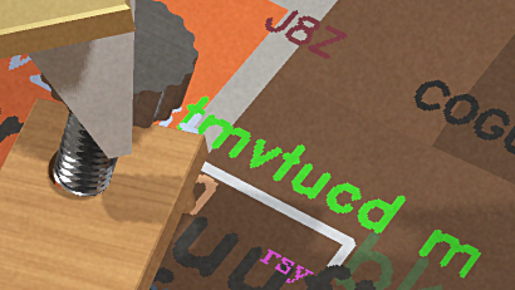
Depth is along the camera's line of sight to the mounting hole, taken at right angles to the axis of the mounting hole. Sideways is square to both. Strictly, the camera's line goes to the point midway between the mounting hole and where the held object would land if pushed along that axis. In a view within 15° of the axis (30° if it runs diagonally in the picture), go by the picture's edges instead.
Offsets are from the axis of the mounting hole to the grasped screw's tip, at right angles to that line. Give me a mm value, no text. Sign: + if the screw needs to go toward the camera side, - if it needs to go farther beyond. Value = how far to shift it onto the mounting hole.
-6.7
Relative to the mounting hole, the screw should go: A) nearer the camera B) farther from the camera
B
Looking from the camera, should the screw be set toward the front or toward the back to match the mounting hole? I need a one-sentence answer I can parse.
It should be set toward the back.
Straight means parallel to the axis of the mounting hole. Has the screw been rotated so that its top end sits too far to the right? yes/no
yes
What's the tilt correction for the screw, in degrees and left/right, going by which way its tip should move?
23° right
